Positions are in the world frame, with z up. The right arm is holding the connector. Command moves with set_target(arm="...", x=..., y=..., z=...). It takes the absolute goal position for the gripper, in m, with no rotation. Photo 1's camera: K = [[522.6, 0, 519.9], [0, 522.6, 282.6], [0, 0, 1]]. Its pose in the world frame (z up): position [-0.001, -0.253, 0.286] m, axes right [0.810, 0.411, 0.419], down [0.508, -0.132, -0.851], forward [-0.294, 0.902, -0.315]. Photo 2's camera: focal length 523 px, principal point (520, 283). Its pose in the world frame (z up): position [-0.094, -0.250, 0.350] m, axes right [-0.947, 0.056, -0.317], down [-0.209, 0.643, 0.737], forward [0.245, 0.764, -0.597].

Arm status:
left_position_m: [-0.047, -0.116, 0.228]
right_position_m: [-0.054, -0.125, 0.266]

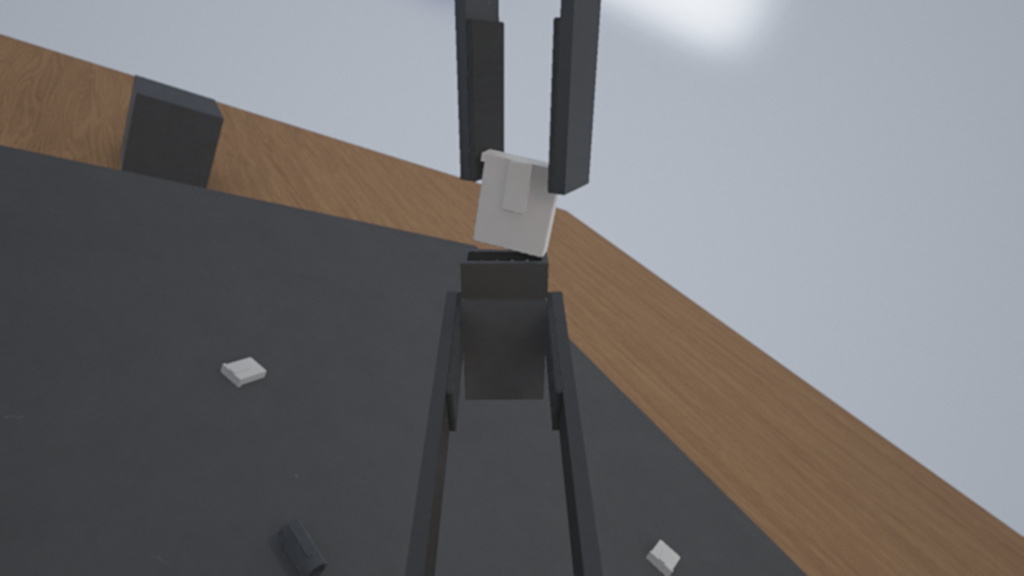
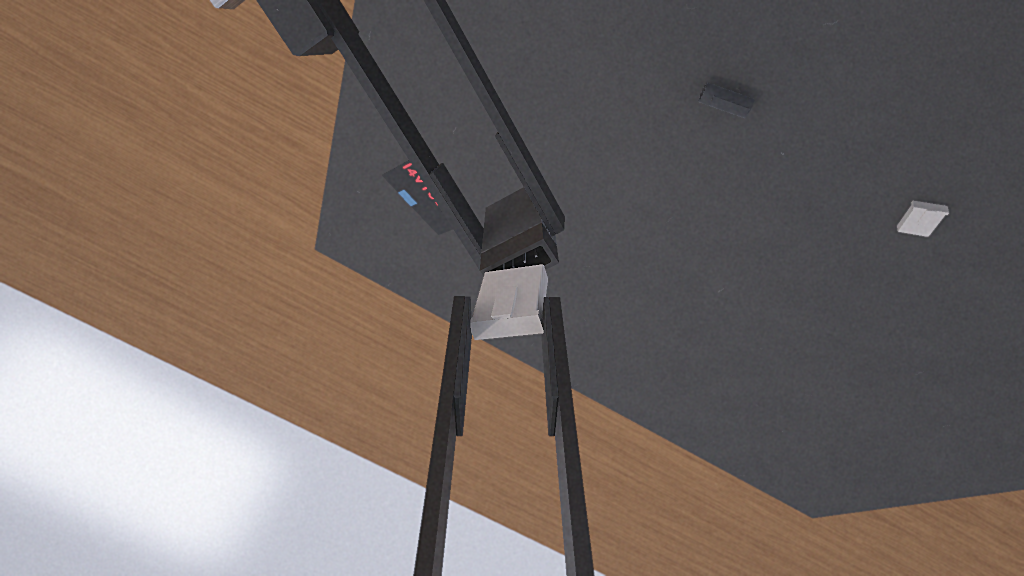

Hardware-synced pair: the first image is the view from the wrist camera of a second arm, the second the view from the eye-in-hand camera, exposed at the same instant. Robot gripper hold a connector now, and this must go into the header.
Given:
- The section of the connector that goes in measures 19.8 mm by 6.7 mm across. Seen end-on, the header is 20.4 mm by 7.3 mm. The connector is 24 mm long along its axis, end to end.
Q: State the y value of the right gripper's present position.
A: -0.125
